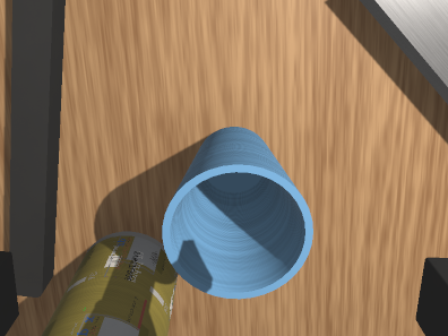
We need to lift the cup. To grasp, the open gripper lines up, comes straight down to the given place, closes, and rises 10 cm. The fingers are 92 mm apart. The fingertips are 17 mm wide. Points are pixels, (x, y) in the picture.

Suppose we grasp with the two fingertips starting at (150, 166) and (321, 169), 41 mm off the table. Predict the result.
It's held firmly, and lifts cleanly.
